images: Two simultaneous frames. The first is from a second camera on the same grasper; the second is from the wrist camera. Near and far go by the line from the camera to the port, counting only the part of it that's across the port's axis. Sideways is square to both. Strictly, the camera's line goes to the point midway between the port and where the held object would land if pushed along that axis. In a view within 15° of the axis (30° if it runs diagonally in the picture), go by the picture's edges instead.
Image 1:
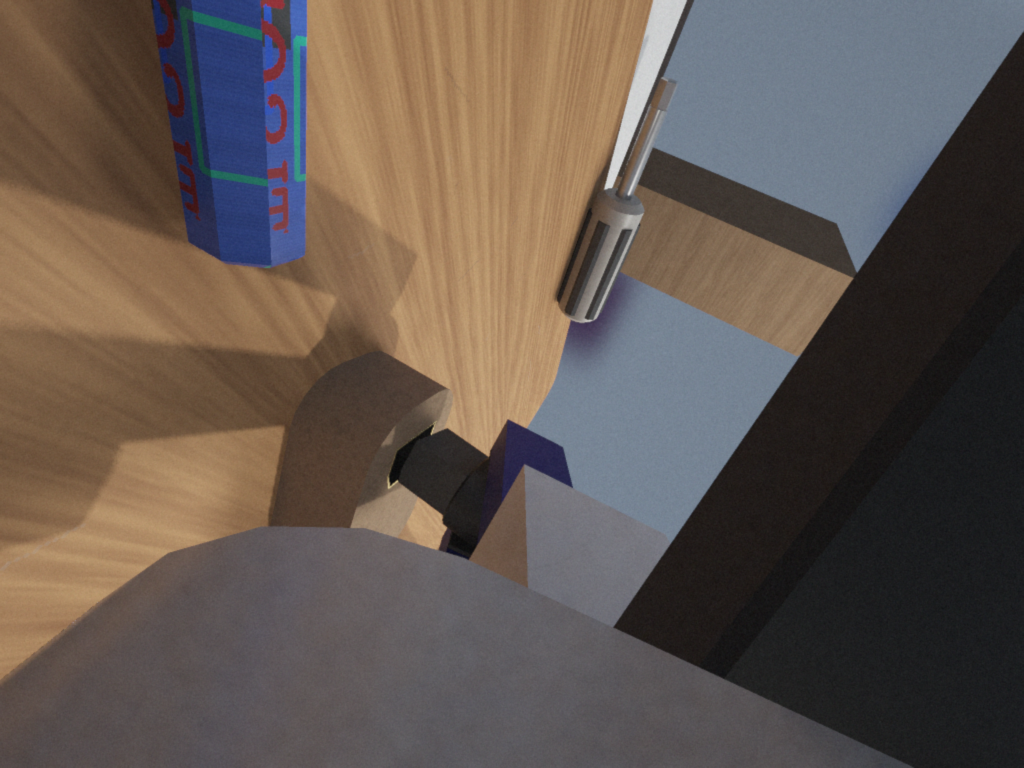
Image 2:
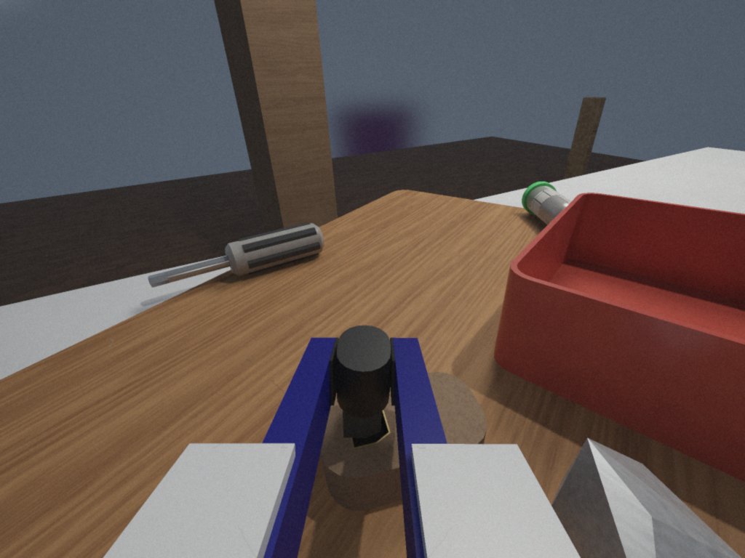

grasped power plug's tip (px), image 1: [420, 454]
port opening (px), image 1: [410, 456]
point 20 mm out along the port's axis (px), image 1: [486, 503]
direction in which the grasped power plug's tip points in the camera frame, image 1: [-0.82, -0.53, 0.19]
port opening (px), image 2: [367, 422]
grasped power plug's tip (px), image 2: [362, 417]
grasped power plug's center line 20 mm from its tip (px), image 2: [363, 374]
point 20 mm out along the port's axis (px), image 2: [364, 379]
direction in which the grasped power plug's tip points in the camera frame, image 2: [-0.03, 0.85, 0.52]
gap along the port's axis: 2 mm
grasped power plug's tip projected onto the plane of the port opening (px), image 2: [363, 421]
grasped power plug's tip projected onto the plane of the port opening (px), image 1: [413, 450]

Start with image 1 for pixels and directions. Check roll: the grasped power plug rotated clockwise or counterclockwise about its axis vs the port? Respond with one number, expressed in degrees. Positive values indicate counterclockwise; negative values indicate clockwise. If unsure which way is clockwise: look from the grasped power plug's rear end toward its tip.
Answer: -14

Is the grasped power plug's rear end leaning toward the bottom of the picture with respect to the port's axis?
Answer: yes

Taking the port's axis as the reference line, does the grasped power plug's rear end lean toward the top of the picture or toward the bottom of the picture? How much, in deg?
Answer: 4° down
